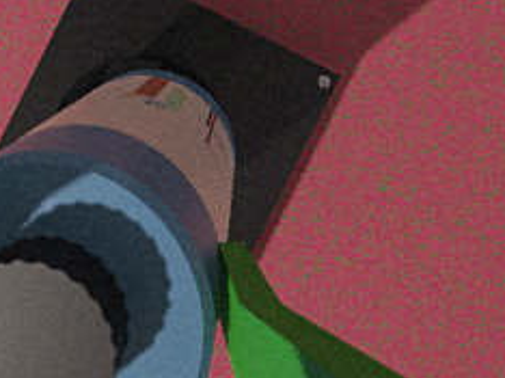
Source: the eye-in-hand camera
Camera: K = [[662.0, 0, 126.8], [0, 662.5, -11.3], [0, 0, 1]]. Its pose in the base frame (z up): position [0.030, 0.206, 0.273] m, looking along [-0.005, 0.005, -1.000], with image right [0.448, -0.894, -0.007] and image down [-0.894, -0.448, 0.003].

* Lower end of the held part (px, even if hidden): (152, 151)
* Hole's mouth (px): (139, 143)
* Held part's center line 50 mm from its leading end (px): (127, 190)
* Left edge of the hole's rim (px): (55, 143)
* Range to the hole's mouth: 28.5 cm
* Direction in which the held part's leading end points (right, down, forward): [0.19, 0.00, 0.98]
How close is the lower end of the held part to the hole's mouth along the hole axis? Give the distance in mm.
Can't tell exactly from nearly end-on: roughly 10 to 40 mm. A side view would help.
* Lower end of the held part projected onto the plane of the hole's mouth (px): (150, 136)
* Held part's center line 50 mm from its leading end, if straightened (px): (157, 191)
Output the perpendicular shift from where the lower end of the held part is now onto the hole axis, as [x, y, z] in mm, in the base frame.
[-4.6, 2.9, 0.0]
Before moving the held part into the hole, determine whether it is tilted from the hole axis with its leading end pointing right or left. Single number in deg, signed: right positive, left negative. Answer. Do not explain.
11
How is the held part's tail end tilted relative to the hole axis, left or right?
Left
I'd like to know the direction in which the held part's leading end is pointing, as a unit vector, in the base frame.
[0.08, -0.16, -0.98]
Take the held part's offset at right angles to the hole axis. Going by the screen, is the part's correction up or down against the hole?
The correction is down on the screen.
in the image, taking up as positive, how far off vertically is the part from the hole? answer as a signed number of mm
+2.8 mm
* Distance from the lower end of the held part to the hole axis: 5.4 mm
